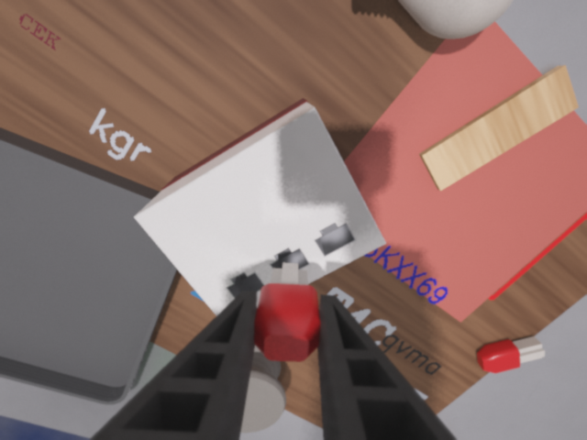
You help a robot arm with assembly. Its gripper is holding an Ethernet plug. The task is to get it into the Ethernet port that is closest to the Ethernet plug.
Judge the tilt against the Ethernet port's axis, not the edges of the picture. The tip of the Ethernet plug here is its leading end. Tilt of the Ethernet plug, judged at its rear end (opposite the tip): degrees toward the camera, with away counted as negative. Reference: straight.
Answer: 5°

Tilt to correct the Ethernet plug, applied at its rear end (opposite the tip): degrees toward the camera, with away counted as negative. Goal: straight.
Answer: -5°

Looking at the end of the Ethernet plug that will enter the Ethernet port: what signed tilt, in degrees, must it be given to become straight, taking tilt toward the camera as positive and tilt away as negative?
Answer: 5°

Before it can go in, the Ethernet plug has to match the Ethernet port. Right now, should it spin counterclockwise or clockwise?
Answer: counterclockwise

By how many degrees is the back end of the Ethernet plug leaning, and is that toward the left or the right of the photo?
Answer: 3°, toward the left.

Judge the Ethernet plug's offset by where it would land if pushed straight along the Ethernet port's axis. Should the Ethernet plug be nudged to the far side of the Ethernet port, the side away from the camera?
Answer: Yes

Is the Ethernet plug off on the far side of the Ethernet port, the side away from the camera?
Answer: No

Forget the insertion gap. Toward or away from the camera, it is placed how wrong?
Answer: Too much toward the camera
